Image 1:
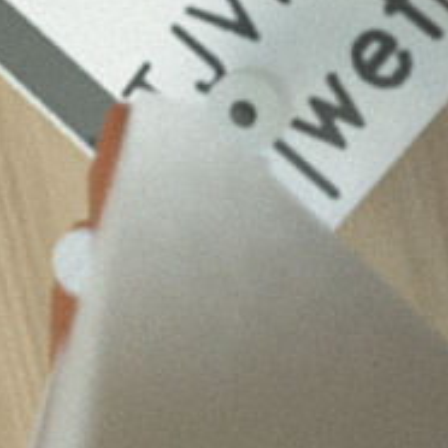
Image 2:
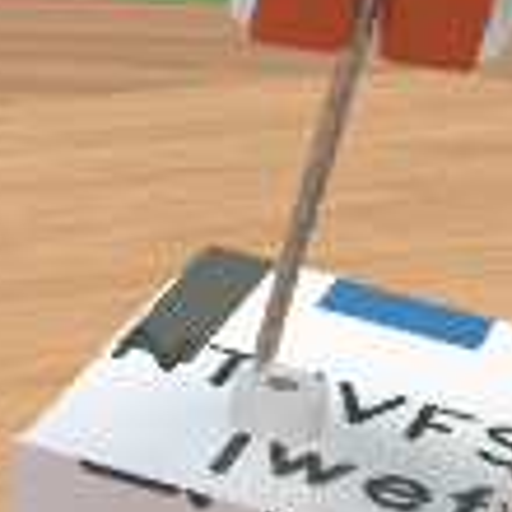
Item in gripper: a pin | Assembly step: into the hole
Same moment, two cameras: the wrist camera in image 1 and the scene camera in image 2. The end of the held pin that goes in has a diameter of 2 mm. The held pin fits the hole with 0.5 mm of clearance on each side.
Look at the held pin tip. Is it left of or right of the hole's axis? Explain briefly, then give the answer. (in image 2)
Leading end at (255,384), hole at (282,383)
Gap along the axis ≈ 1.6 mm
Pushed straight in, it lands at (252,402)
Its miss has a component of 26.1 px left
Scale that way ≈ 12.36 px/mm
Offset = 26.1 / 12.36 = 2.1 mm
So: Left
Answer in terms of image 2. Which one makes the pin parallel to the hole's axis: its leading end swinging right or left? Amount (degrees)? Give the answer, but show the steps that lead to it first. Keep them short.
Leading end at (255,384)
30 mm back along its center line: (357,35)
If it were straight, that would be at (317,31)
The difference has a component of 40.6 px right
At about 12.97 px/mm, that's 40.6 / 12.97 = 3.1 mm
Its rear end leans asin(3.1 / 30) = 6° that way, so its leading end points left
So: Right, 6 deg
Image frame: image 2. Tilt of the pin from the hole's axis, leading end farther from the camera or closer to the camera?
Closer
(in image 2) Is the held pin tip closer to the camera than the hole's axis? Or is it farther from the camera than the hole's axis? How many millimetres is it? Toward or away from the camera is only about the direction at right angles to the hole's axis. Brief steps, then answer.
Image 2: leading end at (255,384), hole at (282,383)
Image 1: leading end at (270,160), hole at (243,114)
Let g be the gap along the axis, d the offset away from image 2's camera, and s the offset to the right in image 2
s ≈ -2.1 mm
In image 2 it looks -0.4 mm out along the axis: 0.91 g + 0.41 d = -0.4
In image 1 it looks 5.0 mm across the axis (down is positive): -0.91 d - 0.42 s = 5.0
Solving: g = 1.6 mm, d = -4.5 mm
So: Closer, 4.5 mm
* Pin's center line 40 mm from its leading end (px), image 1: (93,257)
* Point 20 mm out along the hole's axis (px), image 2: (322,156)
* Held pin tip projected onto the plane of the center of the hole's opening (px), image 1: (275,156)
